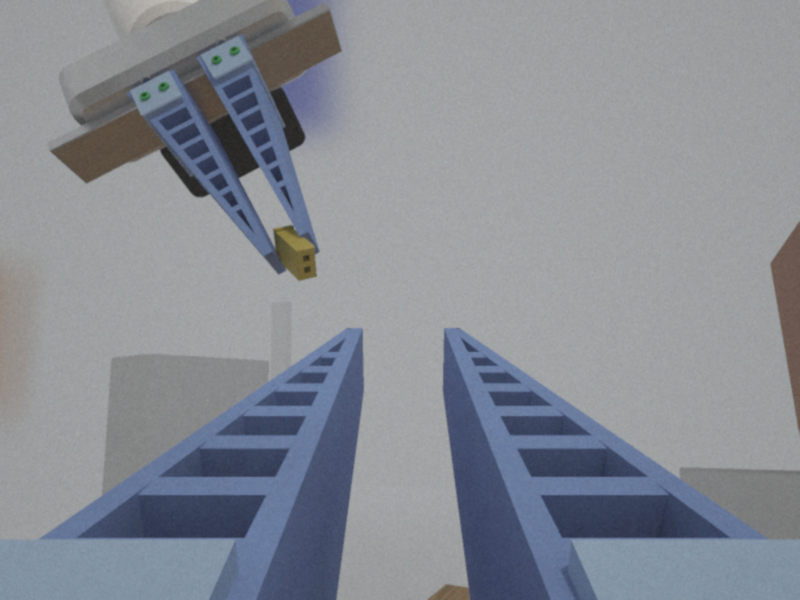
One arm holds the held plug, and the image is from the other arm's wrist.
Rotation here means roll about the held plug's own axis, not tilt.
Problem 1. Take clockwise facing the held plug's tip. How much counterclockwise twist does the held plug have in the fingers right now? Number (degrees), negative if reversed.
-24
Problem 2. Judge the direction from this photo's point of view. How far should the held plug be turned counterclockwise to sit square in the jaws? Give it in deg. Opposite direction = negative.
24
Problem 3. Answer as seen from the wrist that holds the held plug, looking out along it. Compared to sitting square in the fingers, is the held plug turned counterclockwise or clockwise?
counterclockwise
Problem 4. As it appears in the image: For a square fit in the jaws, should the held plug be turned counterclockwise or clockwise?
counterclockwise
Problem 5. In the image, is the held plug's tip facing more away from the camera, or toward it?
toward
